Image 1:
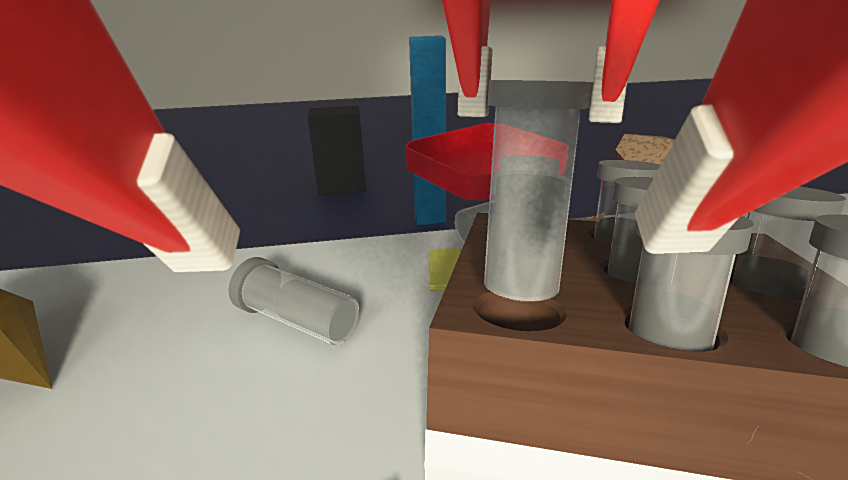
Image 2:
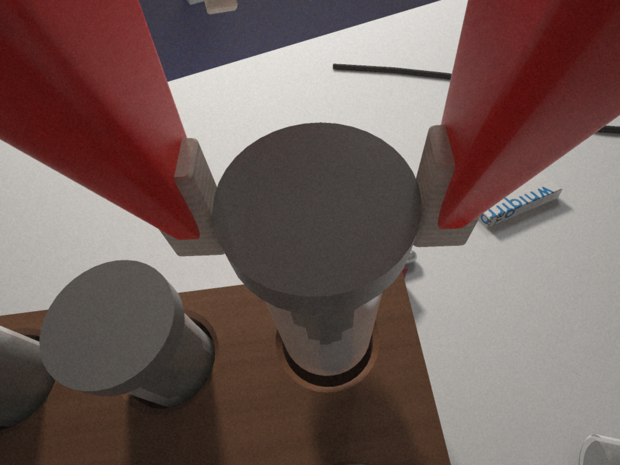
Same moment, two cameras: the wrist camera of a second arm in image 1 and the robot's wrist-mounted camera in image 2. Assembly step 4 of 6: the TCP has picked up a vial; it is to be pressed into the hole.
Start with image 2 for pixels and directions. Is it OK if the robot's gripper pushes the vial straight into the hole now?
Yes. It's lined up and straight, so push it straight in.
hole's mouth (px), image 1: (518, 308)
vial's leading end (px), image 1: (520, 287)
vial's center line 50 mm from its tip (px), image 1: (532, 156)
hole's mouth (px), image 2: (327, 337)
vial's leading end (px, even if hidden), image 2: (326, 330)
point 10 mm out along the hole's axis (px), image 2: (326, 328)
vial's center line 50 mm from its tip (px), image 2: (321, 264)
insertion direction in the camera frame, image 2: [0.06, 0.50, 0.86]
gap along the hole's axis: 9.0 mm
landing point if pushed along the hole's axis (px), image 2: (327, 338)
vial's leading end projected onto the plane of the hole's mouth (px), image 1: (519, 308)
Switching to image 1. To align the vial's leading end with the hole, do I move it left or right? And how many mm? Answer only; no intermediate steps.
0.0 mm
